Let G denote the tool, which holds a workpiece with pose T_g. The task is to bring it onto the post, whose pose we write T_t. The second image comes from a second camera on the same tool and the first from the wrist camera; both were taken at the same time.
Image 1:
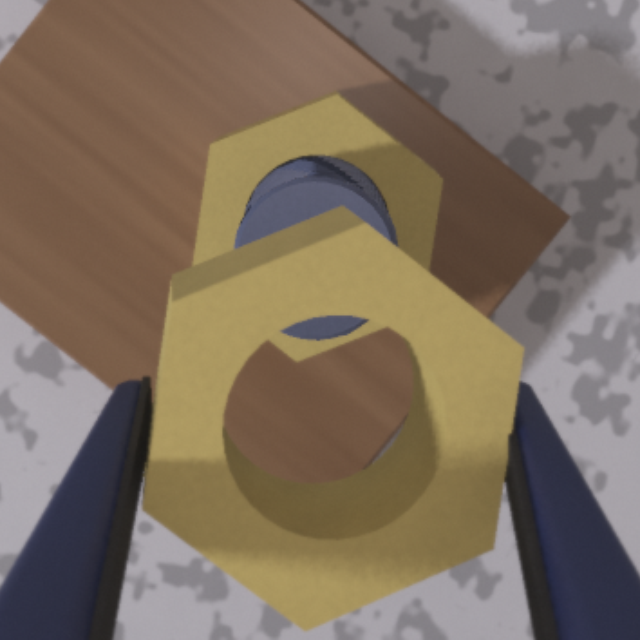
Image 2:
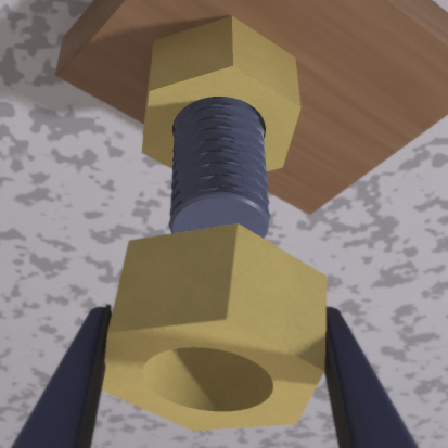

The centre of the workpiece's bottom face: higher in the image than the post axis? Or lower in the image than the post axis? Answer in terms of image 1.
lower

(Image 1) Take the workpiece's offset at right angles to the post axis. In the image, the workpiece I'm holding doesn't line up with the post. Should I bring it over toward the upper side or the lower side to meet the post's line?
upper

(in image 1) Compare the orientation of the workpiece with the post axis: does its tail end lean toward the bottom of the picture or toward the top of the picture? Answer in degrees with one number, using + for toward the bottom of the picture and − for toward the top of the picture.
-1

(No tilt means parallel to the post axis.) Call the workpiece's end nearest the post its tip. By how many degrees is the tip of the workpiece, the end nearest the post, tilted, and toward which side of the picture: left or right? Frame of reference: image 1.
6° to the left

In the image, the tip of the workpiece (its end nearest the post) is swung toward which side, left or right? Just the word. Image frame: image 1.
left
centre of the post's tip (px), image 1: (315, 259)
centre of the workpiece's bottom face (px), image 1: (315, 385)
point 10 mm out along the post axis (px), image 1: (314, 273)
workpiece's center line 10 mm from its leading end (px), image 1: (326, 408)
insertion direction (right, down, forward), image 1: [0.00, -0.05, 1.00]
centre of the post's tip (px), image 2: (219, 228)
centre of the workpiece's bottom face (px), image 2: (219, 288)
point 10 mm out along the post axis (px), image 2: (219, 270)
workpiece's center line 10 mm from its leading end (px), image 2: (212, 340)
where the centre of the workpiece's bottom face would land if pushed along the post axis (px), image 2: (219, 195)
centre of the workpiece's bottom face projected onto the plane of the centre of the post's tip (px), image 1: (316, 341)

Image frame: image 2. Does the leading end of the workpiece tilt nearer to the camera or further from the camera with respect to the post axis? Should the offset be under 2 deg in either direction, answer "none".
none

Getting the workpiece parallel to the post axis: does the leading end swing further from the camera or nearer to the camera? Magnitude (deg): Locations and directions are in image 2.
1 deg further
